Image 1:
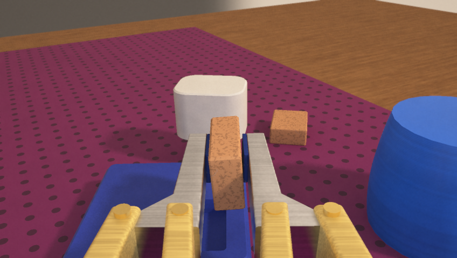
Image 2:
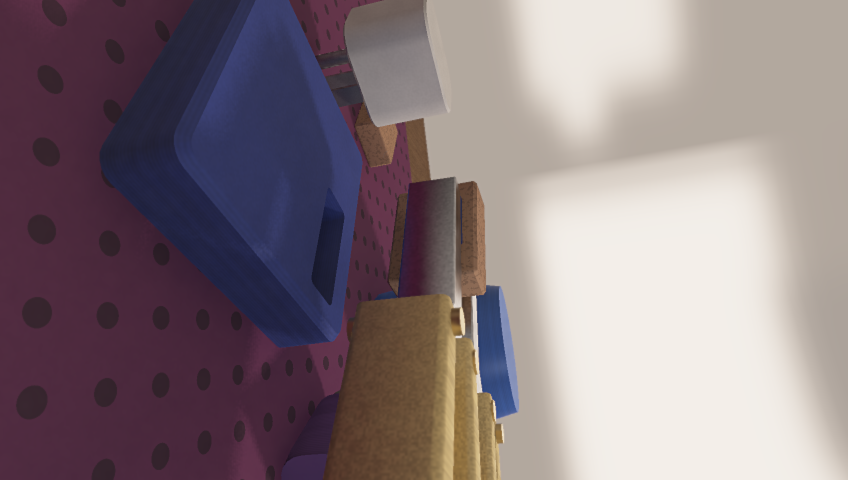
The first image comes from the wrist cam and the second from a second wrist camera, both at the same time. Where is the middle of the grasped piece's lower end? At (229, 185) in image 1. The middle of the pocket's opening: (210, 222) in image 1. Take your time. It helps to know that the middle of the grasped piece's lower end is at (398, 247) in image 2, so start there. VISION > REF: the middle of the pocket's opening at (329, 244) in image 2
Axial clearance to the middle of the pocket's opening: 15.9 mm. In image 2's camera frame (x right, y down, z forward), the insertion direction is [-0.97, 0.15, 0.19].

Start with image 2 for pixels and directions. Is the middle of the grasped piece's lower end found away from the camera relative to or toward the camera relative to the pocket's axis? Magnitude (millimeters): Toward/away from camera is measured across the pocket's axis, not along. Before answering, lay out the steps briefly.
Image 2: leading end at (398, 247), pocket at (329, 244)
Image 1: leading end at (229, 185), pocket at (210, 222)
Let g be the gap along the axis, d the offset away from image 2's camera, and s the offset downward in image 2
s ≈ 3.6 mm
In image 2 it looks 17.3 mm out along the axis: 0.93 g + 0.38 d - 0.01 s = 17.3
In image 1 it looks 7.6 mm across the axis (right is positive): 0.8 d + 0.6 s = 7.6
Solving: g = 15.9 mm, d = 6.8 mm
=> 6.8 mm away
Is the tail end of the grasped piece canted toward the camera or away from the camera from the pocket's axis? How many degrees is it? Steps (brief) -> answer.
If it were straight, the grasped piece would be seen about 75° from end-on
It's seen about 71° from end-on
Its tail end leans 75 - 71 = 4° toward the camera, so its leading end points away from the camera
=> 4 deg toward
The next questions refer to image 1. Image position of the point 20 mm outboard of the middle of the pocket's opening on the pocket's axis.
(208, 179)
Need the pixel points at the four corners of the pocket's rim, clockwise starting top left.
(197, 199), (226, 198), (226, 250), (192, 251)
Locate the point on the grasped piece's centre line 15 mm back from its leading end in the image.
(226, 151)
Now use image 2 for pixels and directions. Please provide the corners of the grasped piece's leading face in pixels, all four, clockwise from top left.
(397, 197), (408, 218), (400, 301), (387, 282)
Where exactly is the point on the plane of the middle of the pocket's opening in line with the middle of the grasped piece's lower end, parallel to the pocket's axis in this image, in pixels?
(341, 256)
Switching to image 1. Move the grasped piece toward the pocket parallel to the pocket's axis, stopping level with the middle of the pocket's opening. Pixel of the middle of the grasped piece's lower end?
(230, 219)
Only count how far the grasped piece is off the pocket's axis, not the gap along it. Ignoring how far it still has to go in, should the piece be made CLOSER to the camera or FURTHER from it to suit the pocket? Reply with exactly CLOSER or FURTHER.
CLOSER
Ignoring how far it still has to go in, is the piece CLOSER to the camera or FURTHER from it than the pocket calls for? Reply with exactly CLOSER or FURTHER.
FURTHER
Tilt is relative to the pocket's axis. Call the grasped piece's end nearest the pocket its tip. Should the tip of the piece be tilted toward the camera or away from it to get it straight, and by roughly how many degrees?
Toward the camera, 3°
